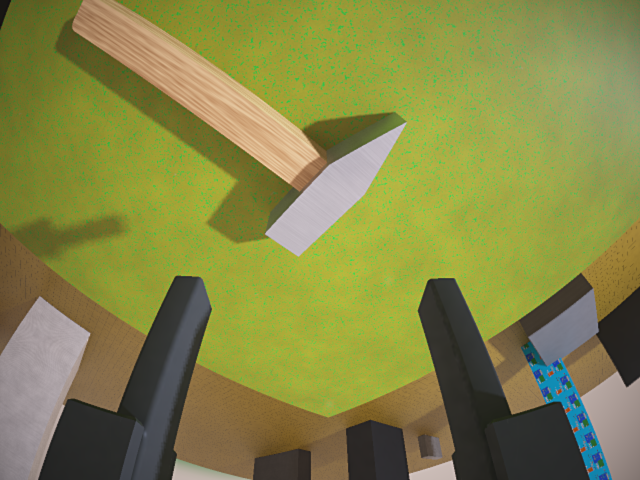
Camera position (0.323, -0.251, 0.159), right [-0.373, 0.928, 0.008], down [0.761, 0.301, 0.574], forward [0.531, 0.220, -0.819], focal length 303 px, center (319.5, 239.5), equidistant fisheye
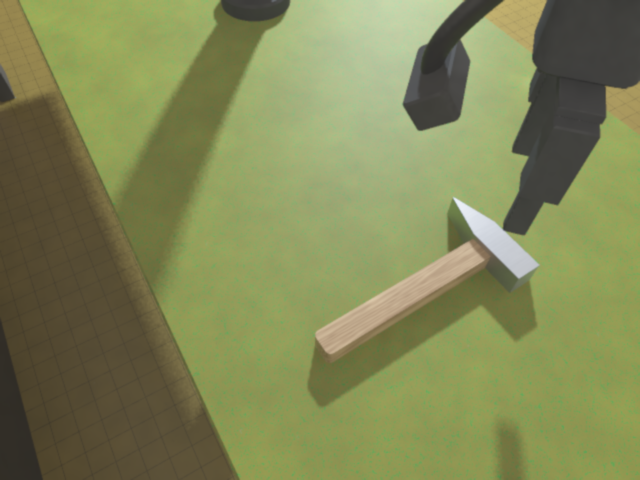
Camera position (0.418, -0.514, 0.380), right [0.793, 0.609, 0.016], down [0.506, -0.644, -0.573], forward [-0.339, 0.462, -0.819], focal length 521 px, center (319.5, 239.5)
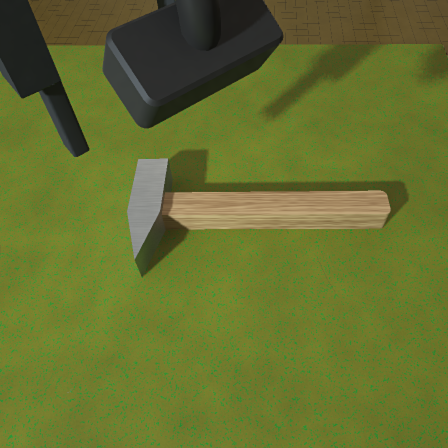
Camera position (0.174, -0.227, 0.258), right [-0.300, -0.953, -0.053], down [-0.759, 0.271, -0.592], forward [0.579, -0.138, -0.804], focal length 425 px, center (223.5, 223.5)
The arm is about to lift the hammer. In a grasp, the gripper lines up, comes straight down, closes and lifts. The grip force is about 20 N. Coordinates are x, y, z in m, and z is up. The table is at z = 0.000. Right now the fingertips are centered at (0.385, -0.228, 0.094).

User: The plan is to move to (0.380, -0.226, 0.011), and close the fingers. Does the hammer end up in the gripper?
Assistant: Yes.

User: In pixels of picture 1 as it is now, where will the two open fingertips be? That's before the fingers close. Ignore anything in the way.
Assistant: (259, 176) and (385, 177)

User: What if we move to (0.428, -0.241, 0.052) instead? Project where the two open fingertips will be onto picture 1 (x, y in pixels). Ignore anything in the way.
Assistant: (196, 280) and (328, 283)

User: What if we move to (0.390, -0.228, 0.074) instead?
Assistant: (221, 263) and (399, 264)

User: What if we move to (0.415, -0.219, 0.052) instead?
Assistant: (241, 277) and (379, 278)
